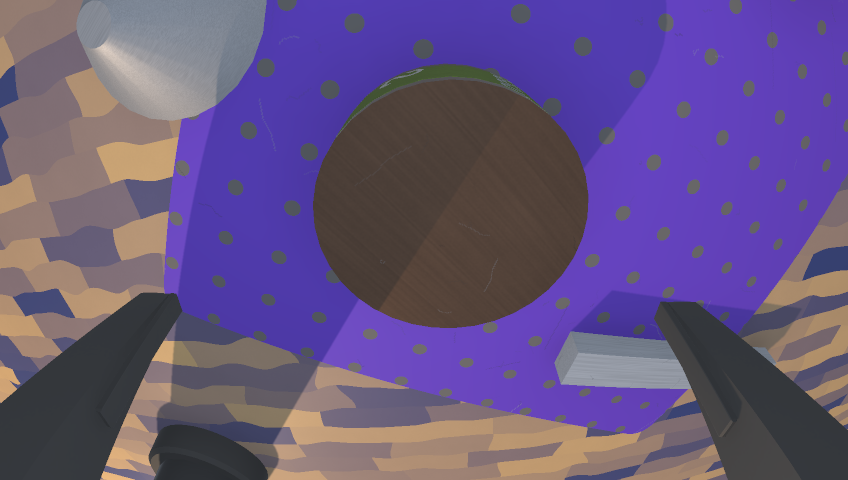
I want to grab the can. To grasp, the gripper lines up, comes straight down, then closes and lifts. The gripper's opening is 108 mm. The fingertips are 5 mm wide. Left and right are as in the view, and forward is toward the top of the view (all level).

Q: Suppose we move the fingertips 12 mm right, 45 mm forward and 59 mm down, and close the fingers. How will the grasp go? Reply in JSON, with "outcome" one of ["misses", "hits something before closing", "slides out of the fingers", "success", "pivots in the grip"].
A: {"outcome": "misses"}

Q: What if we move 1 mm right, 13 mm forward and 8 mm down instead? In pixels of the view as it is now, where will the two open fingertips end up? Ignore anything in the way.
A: (182, 231) and (658, 239)

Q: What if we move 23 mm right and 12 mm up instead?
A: (257, 345) and (756, 335)
